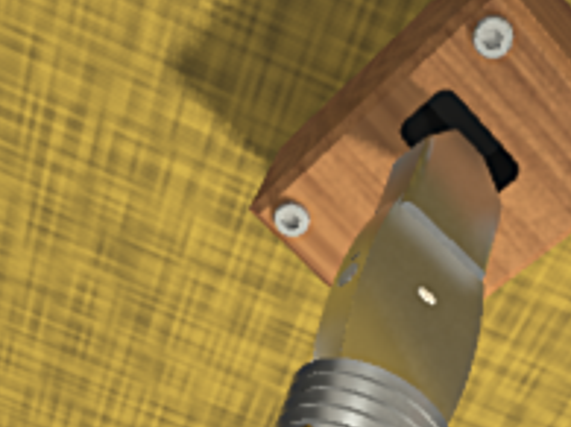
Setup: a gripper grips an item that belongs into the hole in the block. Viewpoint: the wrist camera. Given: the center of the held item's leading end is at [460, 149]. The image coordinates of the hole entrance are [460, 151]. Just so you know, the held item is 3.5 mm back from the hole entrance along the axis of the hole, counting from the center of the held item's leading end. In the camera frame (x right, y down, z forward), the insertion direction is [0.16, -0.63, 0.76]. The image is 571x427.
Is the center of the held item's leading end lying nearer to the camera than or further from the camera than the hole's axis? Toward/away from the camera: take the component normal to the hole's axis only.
Nearer

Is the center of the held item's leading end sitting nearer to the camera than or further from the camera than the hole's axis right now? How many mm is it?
Nearer, 2 mm

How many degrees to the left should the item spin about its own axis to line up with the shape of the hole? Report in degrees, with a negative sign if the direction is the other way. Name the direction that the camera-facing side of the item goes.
0.0

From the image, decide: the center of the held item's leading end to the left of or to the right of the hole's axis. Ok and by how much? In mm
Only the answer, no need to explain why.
0 mm

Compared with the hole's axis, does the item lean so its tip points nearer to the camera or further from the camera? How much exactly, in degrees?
Nearer, 14.1°

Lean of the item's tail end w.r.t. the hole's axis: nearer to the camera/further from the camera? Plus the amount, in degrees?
Further, 14.1°

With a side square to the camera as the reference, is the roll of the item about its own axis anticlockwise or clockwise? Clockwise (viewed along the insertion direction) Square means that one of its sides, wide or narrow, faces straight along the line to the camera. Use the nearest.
Clockwise

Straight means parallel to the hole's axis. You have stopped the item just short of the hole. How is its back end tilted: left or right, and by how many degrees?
Left, 4.0°
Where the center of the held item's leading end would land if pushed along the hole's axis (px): [462, 140]
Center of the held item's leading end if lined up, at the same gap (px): [458, 160]
